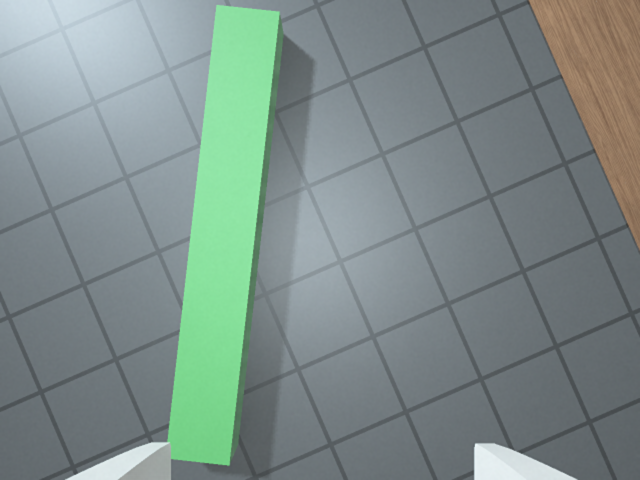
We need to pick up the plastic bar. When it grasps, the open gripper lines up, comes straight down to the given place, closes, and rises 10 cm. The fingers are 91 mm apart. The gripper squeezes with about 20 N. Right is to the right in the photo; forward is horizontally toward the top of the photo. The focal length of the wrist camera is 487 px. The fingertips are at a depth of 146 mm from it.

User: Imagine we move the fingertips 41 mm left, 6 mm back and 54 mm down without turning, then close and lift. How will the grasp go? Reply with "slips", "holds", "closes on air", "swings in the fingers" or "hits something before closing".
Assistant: holds
